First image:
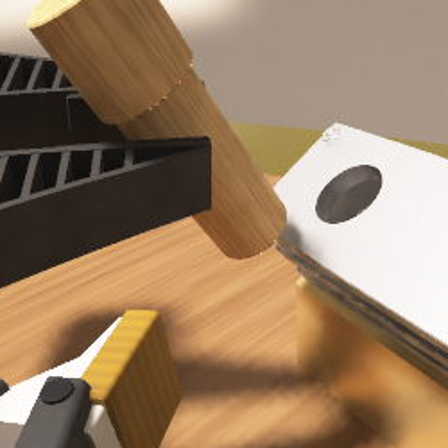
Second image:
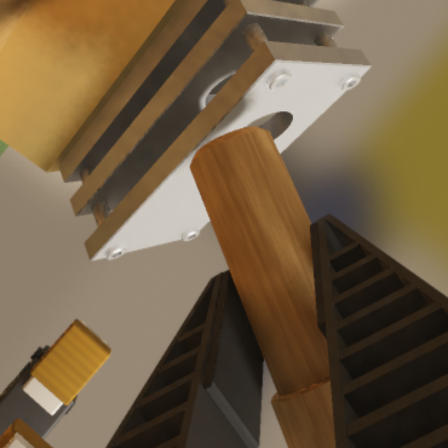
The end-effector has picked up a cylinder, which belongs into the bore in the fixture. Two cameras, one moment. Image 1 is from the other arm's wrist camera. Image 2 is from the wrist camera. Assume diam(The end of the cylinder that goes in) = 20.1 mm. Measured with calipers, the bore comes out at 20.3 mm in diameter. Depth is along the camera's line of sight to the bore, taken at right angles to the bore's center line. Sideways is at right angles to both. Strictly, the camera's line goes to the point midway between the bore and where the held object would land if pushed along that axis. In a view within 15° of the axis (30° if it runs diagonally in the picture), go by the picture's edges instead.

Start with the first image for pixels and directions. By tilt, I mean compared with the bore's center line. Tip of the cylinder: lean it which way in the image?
Right

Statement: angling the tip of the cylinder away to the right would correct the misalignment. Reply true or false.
true

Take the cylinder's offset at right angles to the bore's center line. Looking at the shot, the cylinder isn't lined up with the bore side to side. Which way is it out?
Left

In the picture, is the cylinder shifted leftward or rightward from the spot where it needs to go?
It's shifted leftward.

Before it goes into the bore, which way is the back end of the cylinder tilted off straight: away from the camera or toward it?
The back end is tilted 7° toward the camera.
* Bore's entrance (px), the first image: [348, 193]
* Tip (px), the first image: [255, 231]
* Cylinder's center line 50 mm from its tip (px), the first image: [149, 90]
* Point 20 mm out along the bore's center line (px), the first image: [308, 140]
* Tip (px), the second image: [227, 142]
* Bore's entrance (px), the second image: [260, 133]
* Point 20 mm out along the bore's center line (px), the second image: [294, 196]
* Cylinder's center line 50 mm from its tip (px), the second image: [320, 362]
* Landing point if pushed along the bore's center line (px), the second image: [214, 117]
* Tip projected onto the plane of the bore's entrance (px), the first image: [271, 248]

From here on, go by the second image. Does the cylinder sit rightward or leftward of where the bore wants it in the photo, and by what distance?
Leftward, 9 mm

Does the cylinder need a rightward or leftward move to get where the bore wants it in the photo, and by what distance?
Rightward, 9 mm
